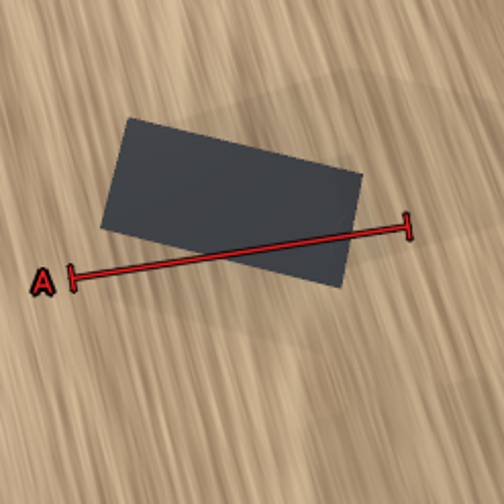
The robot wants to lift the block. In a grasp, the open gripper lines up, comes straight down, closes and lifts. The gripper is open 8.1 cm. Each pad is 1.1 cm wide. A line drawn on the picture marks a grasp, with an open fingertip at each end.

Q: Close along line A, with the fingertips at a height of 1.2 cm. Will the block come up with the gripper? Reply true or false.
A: false
